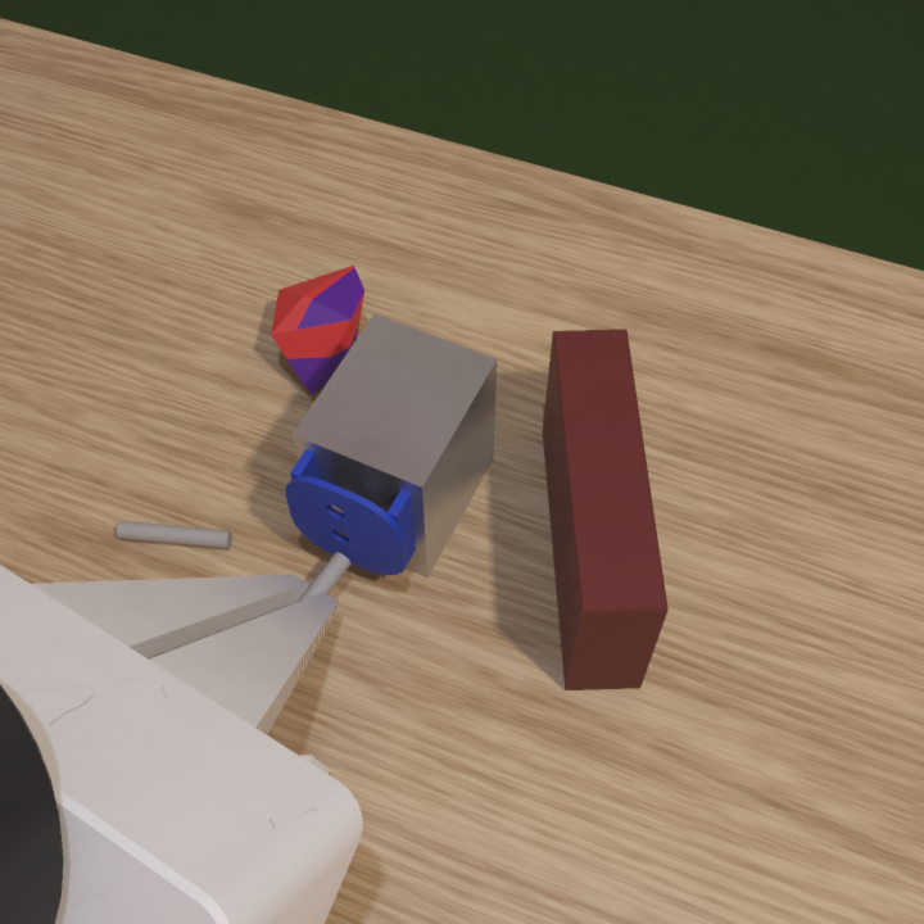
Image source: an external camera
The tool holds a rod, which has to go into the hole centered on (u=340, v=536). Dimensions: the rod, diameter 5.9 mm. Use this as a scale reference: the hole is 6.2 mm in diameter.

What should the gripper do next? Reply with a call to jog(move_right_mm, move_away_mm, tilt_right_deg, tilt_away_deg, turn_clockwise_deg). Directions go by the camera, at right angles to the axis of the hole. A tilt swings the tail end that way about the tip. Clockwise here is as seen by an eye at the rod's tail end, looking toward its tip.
jog(-4.1, -12.7, 6, -2, 0)
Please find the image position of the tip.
[342, 558]
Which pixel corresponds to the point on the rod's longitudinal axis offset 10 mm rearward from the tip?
[323, 583]
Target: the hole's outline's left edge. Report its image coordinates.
[331, 530]
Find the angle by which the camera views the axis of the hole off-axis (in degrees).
67.1
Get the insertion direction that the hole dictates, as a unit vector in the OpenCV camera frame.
[0.43, -0.76, 0.49]
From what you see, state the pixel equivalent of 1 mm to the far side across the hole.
1.3
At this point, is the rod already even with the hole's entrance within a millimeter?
Yes
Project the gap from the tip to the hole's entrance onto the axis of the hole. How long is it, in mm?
0.5 mm
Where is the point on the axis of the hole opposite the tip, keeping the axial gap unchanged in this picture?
[339, 537]
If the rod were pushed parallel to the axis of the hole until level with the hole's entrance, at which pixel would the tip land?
[343, 557]
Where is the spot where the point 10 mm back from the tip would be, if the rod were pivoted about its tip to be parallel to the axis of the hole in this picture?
[326, 585]
